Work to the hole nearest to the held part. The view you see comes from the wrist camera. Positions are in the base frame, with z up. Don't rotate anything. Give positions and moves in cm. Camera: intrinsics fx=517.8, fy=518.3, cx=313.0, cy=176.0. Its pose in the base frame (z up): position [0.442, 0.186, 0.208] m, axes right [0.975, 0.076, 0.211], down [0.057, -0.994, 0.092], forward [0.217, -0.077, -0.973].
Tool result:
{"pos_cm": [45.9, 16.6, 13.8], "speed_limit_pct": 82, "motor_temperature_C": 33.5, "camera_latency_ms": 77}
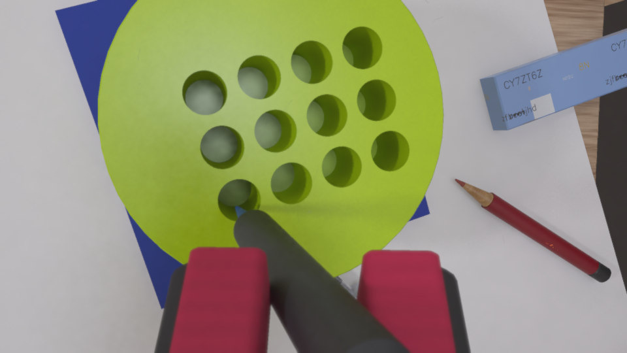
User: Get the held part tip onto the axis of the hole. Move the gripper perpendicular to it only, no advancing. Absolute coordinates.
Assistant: [46.0, 16.8, 13.8]
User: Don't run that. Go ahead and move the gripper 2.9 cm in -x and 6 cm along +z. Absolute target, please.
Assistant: [43.0, 16.6, 19.8]
